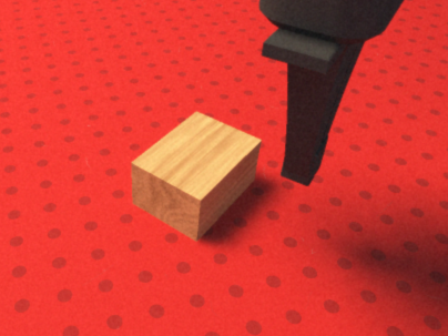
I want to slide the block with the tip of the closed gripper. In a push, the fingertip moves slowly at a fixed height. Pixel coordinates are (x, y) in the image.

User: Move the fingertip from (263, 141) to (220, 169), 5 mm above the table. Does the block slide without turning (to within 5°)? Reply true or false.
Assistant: true

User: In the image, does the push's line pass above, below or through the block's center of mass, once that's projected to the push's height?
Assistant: Through it

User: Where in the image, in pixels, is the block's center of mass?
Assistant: (196, 171)

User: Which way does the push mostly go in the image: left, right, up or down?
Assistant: left
